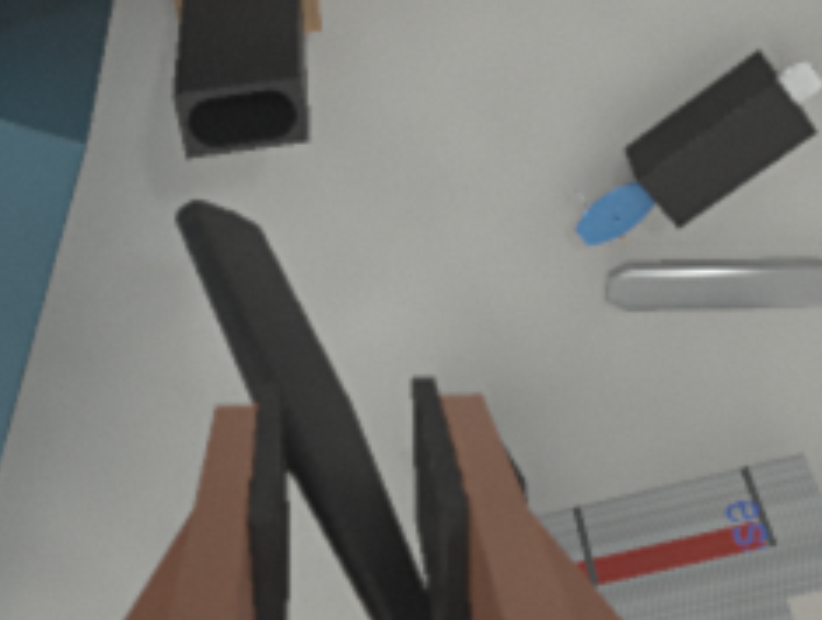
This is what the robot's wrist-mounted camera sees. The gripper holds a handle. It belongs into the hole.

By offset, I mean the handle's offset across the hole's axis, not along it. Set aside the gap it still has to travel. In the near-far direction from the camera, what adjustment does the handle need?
Move it farther from the camera.
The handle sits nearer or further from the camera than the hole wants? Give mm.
Nearer, 1 mm.
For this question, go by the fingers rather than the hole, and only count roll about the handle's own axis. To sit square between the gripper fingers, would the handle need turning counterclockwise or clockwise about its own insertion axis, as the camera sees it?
Counterclockwise
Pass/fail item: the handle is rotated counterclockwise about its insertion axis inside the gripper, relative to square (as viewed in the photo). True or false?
False
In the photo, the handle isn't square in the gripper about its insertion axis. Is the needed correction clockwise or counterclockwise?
Counterclockwise
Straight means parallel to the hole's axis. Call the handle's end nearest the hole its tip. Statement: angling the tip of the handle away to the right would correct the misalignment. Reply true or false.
true
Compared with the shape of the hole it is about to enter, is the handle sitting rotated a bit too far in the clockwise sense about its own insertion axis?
Yes
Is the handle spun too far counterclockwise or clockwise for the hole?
Clockwise
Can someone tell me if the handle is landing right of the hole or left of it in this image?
It's landing left of it.
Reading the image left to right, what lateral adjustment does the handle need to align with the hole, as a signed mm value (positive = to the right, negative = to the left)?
+4 mm
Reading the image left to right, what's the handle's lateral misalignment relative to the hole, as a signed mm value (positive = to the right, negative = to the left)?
-4 mm
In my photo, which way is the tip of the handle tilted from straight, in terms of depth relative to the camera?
Away from the camera
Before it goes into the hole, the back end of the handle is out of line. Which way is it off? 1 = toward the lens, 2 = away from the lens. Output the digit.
1
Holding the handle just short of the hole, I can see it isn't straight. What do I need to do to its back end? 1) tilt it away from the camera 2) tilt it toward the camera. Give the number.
1
